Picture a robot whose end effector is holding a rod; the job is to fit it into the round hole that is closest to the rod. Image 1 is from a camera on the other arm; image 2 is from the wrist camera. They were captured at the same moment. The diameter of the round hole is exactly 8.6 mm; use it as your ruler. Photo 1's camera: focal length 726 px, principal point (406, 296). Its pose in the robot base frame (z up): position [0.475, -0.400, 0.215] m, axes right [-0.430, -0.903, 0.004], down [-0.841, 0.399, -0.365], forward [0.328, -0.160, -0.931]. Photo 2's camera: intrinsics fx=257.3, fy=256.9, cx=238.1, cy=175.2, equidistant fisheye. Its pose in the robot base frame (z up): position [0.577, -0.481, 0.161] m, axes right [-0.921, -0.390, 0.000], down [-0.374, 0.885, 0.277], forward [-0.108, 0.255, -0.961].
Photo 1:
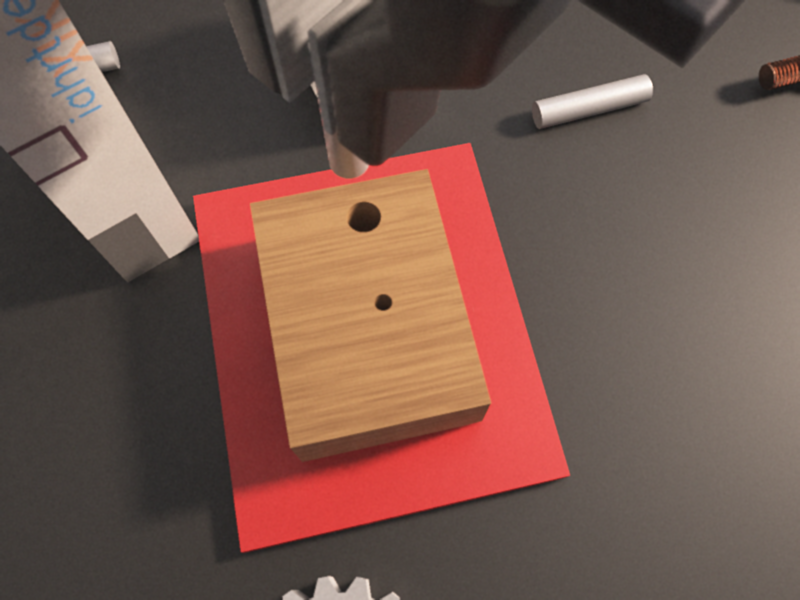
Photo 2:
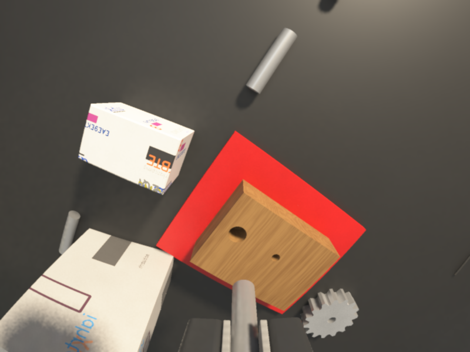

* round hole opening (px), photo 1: (363, 217)
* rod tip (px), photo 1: (349, 161)
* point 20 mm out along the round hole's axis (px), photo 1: (359, 174)
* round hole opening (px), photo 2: (237, 234)
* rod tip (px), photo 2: (243, 288)
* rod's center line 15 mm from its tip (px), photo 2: (244, 318)
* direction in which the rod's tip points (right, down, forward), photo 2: [0.00, -0.28, 0.96]
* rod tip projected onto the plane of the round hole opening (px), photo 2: (242, 242)
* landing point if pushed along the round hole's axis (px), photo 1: (358, 234)

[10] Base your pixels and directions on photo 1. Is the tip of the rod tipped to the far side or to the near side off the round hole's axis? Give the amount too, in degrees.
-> 0°

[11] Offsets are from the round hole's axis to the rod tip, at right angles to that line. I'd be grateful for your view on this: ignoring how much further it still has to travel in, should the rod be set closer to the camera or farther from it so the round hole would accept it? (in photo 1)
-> farther

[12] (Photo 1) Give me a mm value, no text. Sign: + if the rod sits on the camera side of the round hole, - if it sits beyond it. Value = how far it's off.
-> 5

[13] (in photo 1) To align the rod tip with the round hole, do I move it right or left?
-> right

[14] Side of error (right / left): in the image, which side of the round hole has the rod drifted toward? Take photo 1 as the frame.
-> Left
